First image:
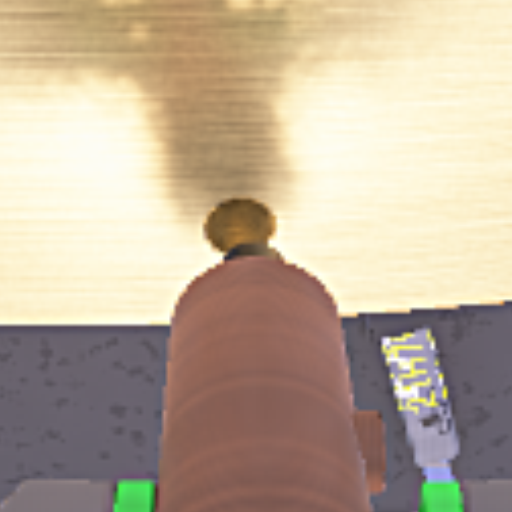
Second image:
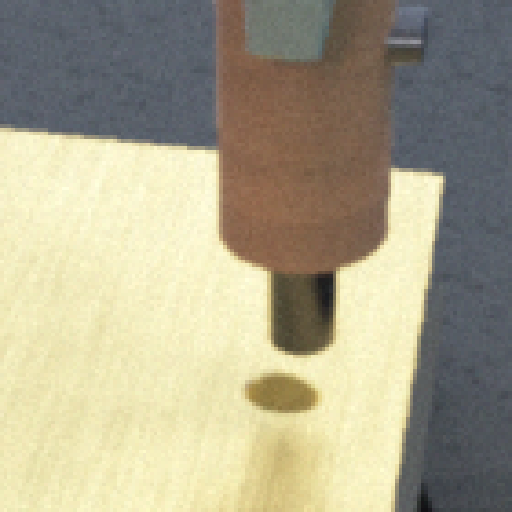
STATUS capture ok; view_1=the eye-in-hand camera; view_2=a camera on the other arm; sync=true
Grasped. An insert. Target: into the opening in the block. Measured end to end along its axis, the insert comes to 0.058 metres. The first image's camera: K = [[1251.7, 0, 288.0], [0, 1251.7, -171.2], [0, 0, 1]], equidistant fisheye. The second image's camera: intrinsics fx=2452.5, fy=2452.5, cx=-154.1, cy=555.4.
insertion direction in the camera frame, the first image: [-0.13, -0.22, 0.97]
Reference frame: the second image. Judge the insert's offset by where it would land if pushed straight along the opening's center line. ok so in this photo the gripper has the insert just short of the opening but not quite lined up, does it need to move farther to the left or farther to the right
farther to the left
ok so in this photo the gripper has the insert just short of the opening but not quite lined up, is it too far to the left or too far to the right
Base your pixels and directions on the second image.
too far to the right
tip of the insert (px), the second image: (302, 337)
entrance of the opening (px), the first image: (240, 229)
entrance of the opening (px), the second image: (283, 392)
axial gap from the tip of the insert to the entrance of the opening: 5 mm
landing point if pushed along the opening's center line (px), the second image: (296, 389)
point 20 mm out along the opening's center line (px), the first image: (265, 355)
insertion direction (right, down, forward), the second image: [0.01, 0.82, 0.57]
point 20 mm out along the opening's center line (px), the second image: (305, 182)
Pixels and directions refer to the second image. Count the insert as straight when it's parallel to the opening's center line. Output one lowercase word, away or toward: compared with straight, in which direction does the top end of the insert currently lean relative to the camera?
toward
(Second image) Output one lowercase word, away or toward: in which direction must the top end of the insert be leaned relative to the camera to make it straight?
away
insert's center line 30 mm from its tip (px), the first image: (261, 469)
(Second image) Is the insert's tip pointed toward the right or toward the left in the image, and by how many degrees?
Toward the right, 5°
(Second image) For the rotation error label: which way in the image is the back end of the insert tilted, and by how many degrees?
Left, 5°
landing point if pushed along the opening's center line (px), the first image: (247, 238)
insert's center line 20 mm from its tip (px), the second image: (304, 130)
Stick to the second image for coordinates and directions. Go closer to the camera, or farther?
Closer.
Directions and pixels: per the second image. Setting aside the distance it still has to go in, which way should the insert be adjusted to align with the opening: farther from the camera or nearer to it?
Nearer
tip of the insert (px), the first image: (253, 268)
